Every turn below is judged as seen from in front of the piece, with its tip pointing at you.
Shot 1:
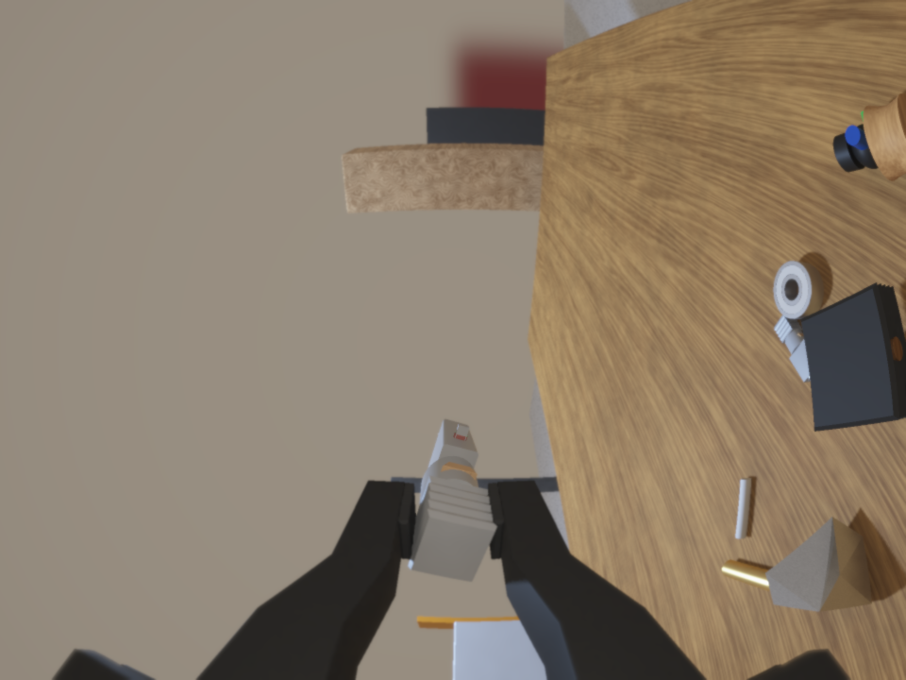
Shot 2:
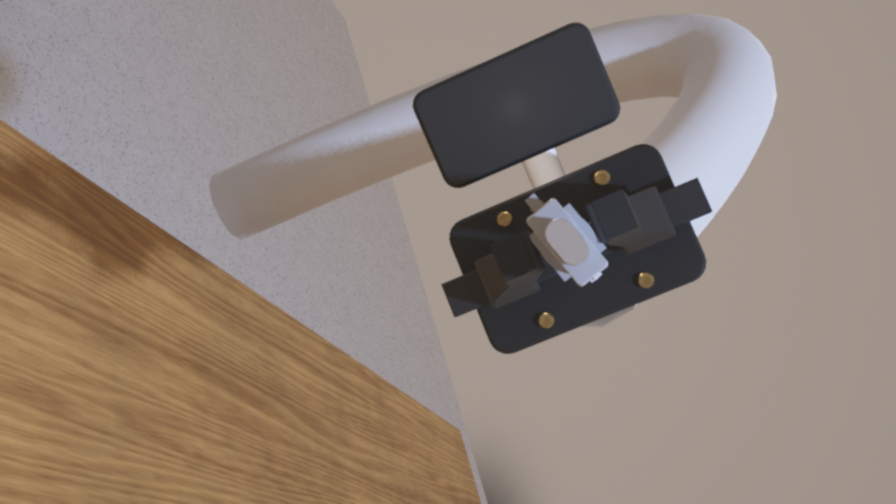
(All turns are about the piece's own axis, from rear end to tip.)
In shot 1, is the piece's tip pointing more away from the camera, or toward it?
Away

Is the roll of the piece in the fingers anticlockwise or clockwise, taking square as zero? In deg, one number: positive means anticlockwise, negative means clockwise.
17
